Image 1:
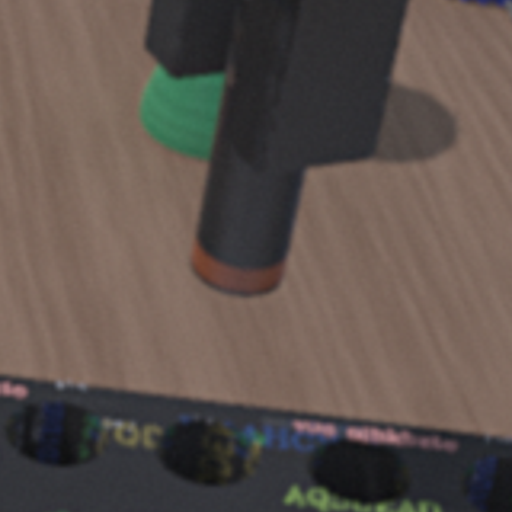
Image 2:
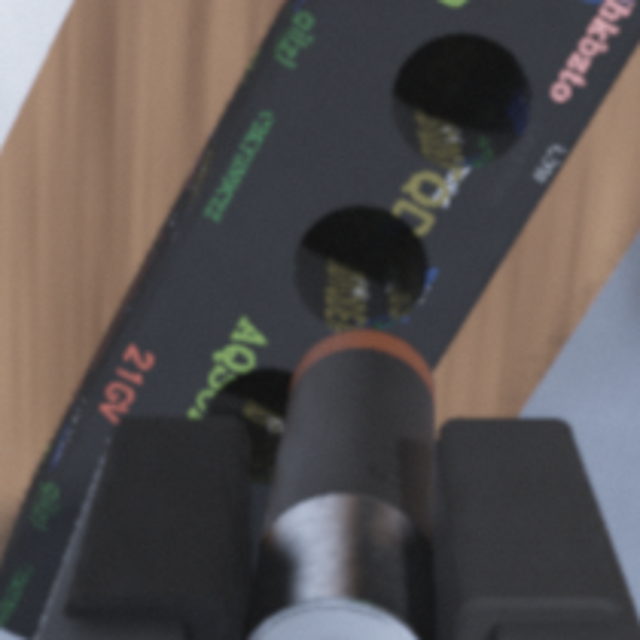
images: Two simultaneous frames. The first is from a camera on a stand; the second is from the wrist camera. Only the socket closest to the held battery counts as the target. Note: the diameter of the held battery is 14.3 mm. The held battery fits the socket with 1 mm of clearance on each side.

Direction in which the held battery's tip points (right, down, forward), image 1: [-0.08, 0.83, 0.55]
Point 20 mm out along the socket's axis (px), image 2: (362, 330)
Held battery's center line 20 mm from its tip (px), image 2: (354, 486)
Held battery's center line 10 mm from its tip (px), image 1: (247, 216)
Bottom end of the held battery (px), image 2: (364, 392)
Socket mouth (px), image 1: (207, 452)
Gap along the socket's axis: 35 mm
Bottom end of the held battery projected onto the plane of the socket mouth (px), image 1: (210, 451)
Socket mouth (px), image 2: (361, 269)
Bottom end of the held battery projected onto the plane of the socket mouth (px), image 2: (360, 274)
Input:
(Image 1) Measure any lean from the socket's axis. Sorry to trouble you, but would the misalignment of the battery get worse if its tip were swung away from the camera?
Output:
Yes
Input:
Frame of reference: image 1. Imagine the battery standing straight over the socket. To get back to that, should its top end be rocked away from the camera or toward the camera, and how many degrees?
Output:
Away from the camera, 2 degrees.
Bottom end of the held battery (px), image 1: (237, 269)
